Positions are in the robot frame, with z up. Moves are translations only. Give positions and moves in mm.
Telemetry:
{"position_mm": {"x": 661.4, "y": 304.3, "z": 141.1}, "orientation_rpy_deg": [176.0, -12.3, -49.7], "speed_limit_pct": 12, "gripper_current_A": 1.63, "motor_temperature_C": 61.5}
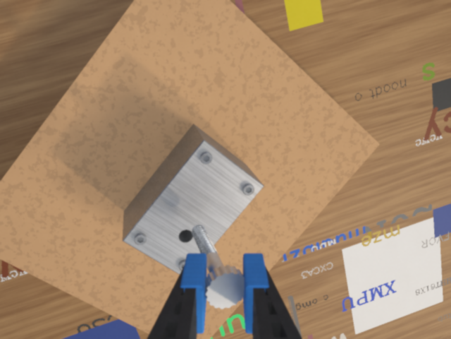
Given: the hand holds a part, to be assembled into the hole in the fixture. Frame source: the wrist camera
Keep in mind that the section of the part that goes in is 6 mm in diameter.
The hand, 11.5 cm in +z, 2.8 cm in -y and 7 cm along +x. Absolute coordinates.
{"x": 731.4, "y": 276.3, "z": 256.1}
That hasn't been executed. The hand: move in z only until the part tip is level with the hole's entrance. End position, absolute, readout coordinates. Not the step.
{"x": 661.4, "y": 304.3, "z": 131.4}
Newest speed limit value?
12%
